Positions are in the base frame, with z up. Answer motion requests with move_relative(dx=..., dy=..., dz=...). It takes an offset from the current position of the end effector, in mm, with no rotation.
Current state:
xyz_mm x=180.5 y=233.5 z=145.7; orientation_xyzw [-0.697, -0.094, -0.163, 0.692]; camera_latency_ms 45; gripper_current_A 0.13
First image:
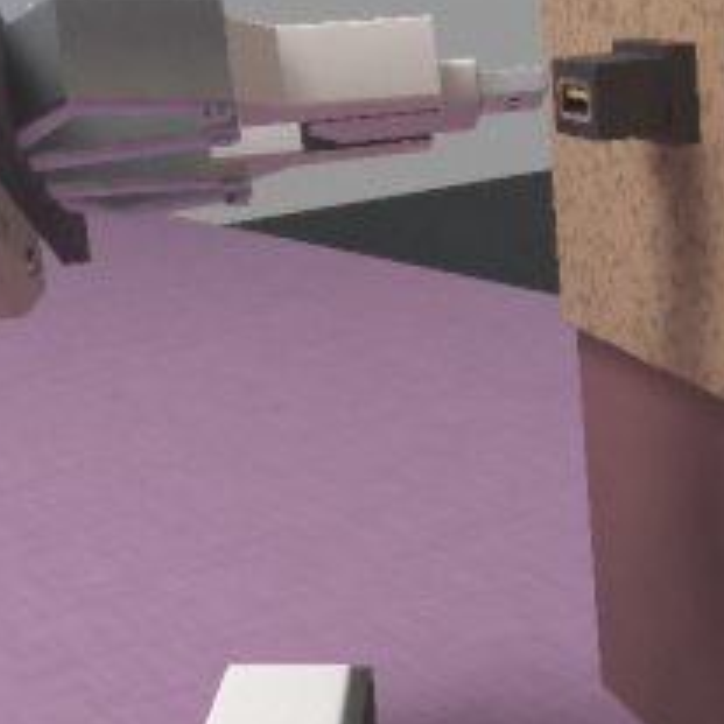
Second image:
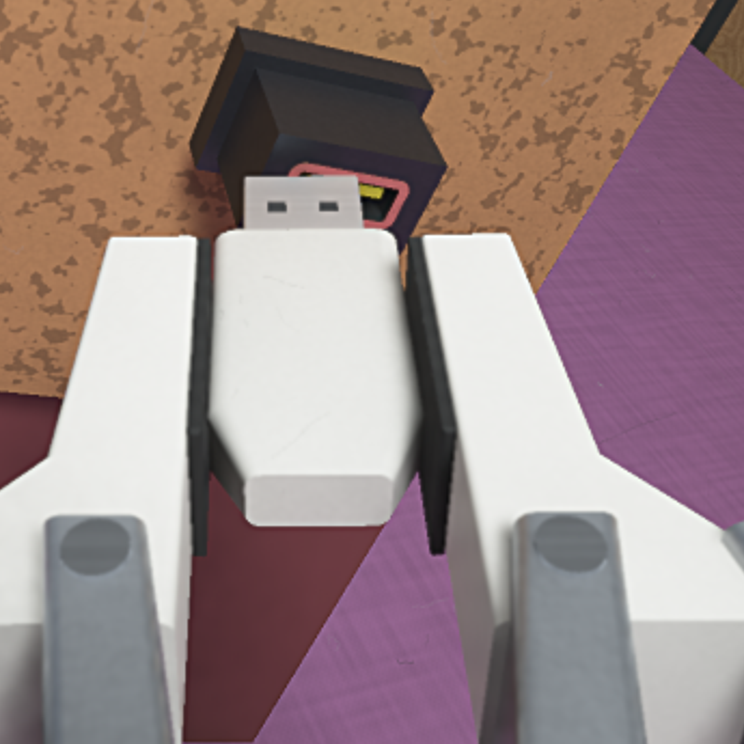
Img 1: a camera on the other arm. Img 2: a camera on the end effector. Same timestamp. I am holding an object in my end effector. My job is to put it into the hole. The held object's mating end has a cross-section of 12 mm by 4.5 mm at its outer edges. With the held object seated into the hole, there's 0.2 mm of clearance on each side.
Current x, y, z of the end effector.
x=180.5 y=233.5 z=145.7
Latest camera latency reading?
45 ms
